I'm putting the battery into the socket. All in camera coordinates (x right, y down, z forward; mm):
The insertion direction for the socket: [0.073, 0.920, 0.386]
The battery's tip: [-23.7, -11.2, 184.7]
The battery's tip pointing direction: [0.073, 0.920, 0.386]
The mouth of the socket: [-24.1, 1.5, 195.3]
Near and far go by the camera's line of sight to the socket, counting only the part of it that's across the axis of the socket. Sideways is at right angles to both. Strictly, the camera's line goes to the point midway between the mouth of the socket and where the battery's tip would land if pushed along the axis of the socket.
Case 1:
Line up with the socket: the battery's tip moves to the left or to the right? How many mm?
left, 0.8 mm
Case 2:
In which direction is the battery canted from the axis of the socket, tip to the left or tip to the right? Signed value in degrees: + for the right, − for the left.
0
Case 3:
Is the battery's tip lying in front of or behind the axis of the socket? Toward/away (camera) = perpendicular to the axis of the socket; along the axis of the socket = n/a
in front
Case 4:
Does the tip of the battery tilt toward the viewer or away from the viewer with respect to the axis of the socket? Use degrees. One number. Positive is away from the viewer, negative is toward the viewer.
0
